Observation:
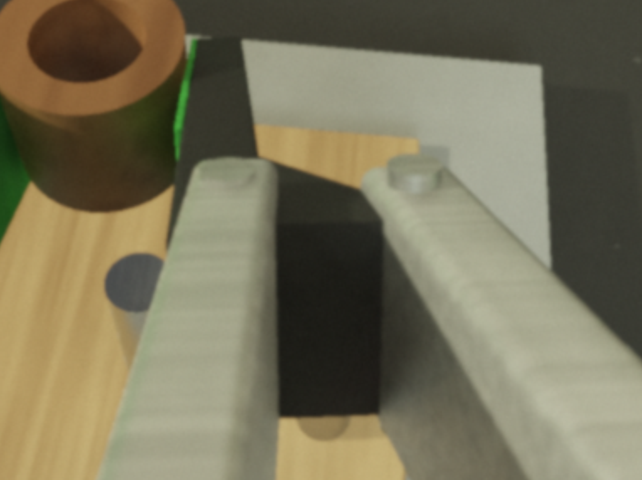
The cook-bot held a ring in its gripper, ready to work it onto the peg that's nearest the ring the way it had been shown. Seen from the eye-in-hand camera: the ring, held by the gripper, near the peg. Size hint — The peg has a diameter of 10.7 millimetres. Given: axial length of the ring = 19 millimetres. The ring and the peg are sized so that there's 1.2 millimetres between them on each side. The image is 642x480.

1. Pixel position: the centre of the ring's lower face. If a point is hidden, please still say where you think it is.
x=109, y=142

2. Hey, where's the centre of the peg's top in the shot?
x=138, y=281

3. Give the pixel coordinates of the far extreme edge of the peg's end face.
x=131, y=253

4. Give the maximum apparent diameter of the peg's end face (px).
70 px

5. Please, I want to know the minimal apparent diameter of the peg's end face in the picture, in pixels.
59 px

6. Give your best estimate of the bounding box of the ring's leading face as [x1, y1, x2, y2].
[22, 76, 195, 214]

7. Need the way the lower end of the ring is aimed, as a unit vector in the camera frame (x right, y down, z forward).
[-0.03, 0.59, 0.81]

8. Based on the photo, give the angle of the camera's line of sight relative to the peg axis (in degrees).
30°

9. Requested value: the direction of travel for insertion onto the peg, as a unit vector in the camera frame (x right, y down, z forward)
[-0.02, 0.59, 0.81]

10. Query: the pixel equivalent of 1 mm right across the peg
6.5

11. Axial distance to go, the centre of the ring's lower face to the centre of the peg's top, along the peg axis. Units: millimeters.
37.9 mm

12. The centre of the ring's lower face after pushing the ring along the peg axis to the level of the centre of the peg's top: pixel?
x=141, y=286

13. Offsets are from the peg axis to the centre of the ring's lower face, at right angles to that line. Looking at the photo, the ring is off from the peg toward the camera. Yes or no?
Yes

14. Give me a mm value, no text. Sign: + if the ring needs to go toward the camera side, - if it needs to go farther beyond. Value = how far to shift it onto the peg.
-0.9

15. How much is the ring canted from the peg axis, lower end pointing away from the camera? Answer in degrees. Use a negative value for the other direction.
0

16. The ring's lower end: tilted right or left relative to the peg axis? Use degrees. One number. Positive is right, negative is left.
0
